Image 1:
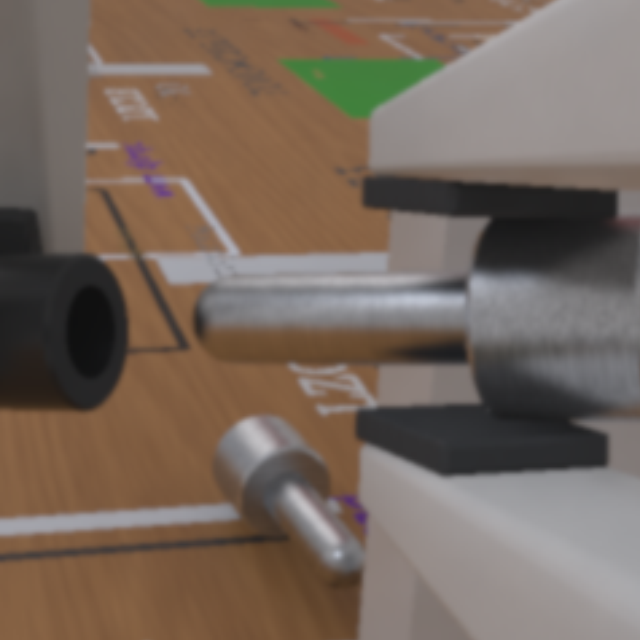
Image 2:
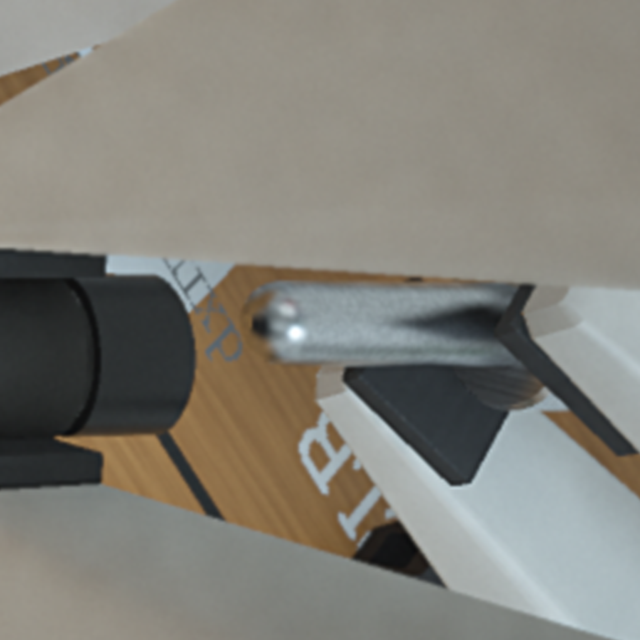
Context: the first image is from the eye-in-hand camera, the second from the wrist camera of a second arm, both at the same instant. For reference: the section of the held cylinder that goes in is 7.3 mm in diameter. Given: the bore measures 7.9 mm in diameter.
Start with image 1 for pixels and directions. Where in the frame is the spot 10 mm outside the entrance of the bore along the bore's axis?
x=197, y=331
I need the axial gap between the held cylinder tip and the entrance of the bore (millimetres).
9 mm
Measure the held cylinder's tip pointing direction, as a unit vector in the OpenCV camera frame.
[-0.90, 0.03, 0.43]
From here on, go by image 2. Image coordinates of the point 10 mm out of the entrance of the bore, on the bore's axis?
x=260, y=353
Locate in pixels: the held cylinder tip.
x=247, y=322
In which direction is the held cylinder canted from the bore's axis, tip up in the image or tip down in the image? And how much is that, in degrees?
0 degrees
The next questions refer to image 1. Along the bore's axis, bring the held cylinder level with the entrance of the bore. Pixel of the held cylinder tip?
x=106, y=320
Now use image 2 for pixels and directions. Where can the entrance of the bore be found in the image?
x=154, y=354
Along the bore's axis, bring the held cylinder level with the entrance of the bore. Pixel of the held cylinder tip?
x=154, y=322
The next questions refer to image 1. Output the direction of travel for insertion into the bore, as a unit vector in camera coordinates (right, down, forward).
[-0.91, 0.03, 0.42]
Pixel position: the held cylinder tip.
x=197, y=319
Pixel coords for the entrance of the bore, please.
x=91, y=331
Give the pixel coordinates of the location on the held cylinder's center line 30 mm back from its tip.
x=555, y=316
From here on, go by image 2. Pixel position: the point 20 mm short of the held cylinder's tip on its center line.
x=448, y=323
